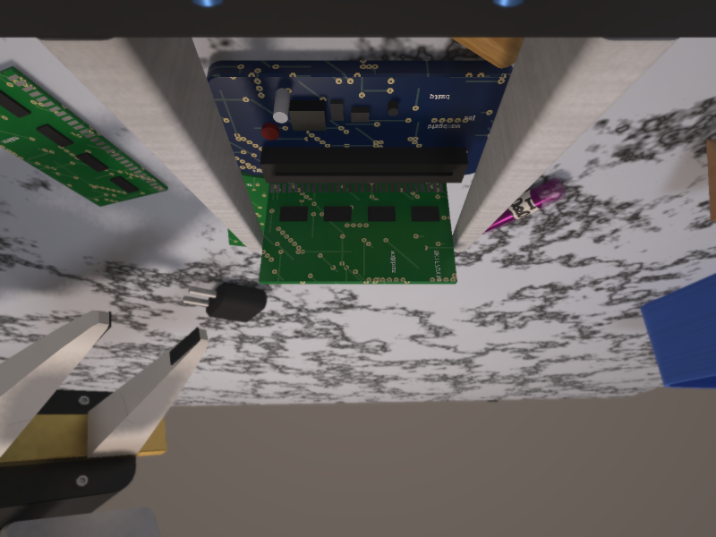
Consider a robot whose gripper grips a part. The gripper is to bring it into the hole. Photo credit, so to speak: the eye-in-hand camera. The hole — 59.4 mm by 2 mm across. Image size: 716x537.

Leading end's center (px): (357, 184)
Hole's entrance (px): (364, 173)
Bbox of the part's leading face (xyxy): [272, 182, 443, 185]
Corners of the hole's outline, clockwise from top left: (276, 172), (451, 172), (450, 175), (277, 175)
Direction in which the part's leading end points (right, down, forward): [0.00, -0.91, 0.42]
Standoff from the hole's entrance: 2.8 mm
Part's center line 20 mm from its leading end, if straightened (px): (357, 236)
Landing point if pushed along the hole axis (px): (357, 177)
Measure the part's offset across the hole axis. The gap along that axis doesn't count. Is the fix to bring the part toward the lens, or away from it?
Toward the lens, 1.8 mm.
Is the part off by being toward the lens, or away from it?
Away from the lens, 1.8 mm.
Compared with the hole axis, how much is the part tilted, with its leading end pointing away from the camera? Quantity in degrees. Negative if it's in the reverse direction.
0
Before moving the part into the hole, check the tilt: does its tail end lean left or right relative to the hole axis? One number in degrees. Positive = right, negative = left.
0
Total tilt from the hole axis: 0 degrees
